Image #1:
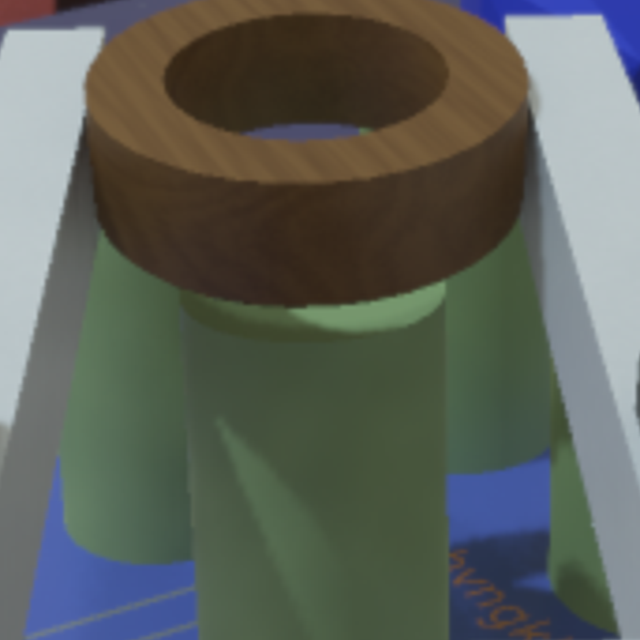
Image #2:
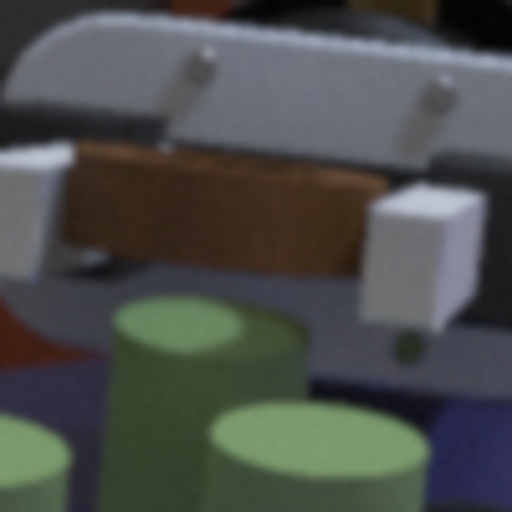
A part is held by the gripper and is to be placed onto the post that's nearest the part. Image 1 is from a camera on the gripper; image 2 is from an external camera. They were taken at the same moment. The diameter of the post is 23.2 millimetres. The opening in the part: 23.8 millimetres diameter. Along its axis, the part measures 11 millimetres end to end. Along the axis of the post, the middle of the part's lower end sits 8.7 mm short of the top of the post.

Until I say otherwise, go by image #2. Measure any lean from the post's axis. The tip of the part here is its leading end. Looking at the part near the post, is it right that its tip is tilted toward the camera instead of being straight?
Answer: Yes

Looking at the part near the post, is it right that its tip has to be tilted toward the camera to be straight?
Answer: No

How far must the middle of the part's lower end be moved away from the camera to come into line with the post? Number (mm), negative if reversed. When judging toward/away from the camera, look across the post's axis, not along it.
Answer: 1.4
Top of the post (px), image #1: [312, 288]
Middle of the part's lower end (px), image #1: [308, 188]
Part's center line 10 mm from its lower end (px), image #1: [306, 84]
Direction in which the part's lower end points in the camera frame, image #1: [0.02, 0.89, 0.46]
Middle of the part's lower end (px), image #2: [219, 258]
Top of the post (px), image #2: [214, 326]
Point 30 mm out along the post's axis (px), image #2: [238, 78]
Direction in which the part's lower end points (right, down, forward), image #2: [-0.12, 0.99, -0.03]
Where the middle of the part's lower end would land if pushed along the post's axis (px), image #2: [212, 329]
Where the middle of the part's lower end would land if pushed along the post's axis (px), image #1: [312, 282]
